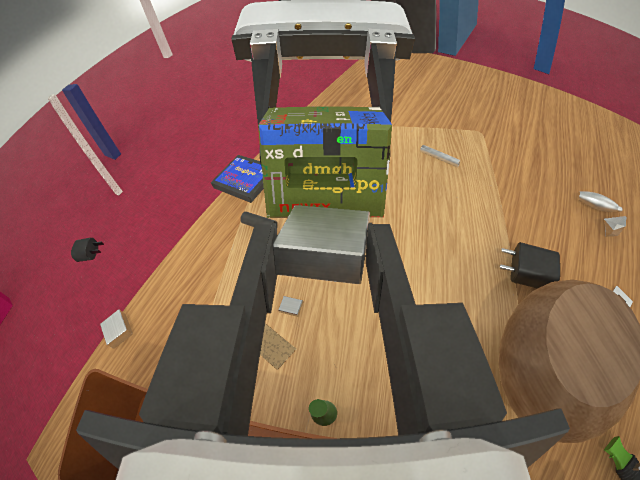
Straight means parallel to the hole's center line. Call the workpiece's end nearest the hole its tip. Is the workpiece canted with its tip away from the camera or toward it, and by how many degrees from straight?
Tip away from the camera, 3°
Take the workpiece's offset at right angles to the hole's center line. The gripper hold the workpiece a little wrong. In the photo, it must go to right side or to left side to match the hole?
Left side
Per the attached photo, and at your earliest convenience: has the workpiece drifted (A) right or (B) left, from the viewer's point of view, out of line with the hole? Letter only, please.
A
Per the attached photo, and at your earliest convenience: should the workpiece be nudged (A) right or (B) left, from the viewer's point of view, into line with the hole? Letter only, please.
B
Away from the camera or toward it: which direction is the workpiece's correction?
Toward the camera.
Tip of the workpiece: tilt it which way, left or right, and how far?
11° to the left
